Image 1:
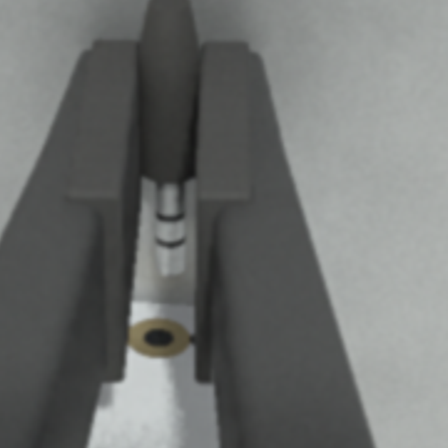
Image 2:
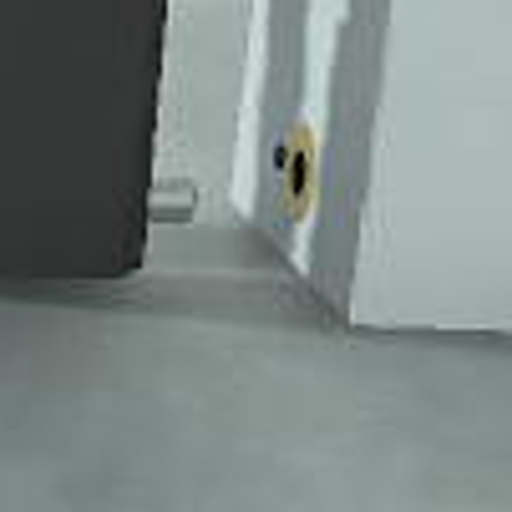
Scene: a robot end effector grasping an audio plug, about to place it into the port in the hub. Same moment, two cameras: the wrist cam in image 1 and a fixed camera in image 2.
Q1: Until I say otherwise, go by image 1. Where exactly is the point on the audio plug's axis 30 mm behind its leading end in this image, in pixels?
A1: (169, 42)
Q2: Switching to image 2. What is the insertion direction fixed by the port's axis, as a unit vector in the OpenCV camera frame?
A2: [0.96, 0.03, 0.27]
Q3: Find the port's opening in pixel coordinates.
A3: (299, 173)
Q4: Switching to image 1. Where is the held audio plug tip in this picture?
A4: (170, 269)
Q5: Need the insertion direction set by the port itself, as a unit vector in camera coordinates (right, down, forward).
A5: [-0.07, 0.88, 0.47]
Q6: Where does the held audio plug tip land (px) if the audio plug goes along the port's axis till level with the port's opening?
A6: (167, 324)
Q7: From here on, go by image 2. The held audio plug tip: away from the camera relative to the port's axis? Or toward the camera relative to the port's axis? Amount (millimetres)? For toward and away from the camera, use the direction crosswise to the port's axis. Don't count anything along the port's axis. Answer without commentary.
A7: Away, 1.5 mm
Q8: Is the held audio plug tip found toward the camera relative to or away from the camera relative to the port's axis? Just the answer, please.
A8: Away
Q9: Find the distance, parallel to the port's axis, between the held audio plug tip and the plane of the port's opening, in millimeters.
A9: 8.0 mm
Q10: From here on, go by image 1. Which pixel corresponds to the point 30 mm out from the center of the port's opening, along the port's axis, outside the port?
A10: (171, 120)
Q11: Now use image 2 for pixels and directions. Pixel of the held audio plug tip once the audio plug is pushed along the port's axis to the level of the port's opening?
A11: (291, 205)
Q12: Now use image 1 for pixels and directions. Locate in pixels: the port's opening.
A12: (158, 338)
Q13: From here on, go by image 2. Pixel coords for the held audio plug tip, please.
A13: (191, 200)
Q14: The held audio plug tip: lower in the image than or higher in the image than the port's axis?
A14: Lower
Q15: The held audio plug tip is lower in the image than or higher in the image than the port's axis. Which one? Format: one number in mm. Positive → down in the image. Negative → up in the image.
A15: 2.5
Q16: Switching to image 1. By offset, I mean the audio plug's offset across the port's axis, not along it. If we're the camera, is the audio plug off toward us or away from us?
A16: away from us
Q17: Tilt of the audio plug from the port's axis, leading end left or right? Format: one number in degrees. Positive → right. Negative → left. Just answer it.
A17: 3
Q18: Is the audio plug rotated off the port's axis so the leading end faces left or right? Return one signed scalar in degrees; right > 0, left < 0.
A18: 3
